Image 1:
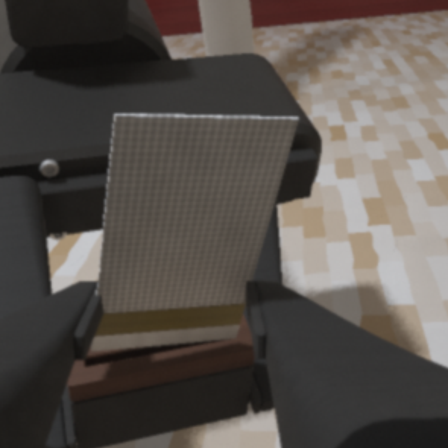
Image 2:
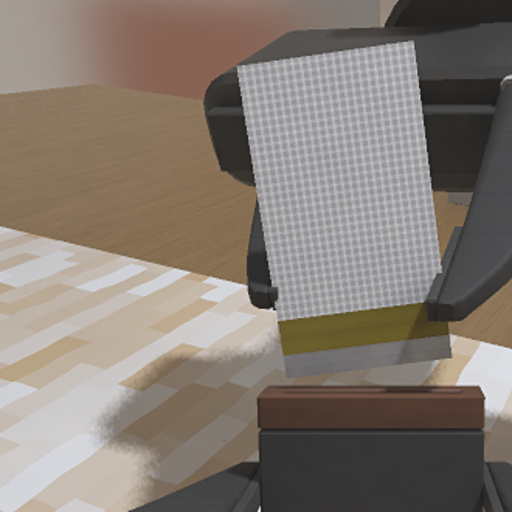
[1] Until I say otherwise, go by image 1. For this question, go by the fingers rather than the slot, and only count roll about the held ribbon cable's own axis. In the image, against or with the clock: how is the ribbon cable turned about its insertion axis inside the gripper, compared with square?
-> against the clock
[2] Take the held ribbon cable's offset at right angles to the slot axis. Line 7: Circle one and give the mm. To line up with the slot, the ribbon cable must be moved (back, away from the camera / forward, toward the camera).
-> Back, away from the camera, 1.8 mm
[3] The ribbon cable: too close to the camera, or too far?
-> Too close
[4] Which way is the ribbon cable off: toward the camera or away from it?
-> Toward the camera, 1.8 mm.
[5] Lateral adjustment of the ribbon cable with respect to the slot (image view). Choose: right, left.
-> Left
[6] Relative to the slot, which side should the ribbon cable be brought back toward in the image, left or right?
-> Left
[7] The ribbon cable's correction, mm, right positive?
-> -0.9 mm
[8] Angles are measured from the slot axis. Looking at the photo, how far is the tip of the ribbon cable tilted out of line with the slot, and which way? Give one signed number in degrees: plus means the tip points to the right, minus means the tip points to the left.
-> -7°
